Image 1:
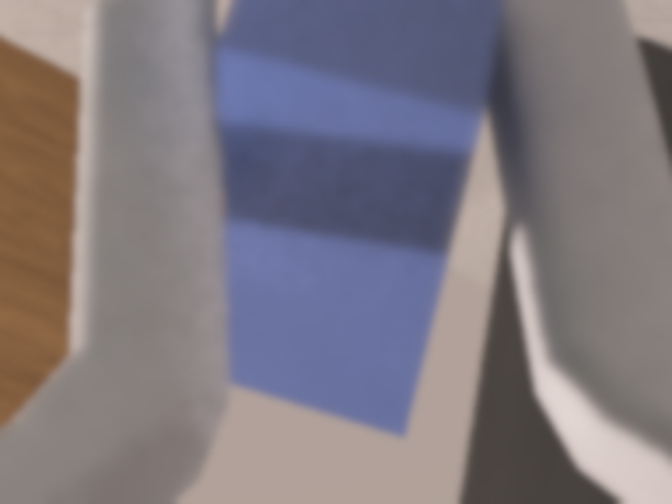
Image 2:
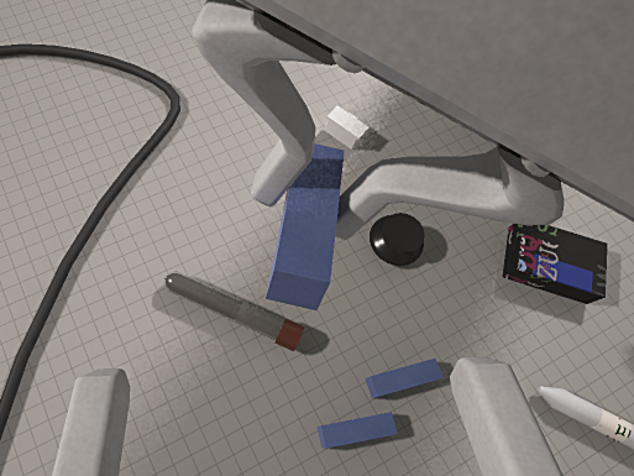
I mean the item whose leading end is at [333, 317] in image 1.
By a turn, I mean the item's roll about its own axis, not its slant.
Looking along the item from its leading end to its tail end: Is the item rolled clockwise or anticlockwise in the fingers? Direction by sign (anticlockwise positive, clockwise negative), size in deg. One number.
18
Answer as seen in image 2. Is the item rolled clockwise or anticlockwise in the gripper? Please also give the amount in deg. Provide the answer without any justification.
anticlockwise, 18 deg
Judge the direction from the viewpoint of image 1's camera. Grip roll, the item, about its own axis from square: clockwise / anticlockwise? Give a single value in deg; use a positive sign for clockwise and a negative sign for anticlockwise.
18
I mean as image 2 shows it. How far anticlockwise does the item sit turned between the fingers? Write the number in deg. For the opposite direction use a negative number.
18
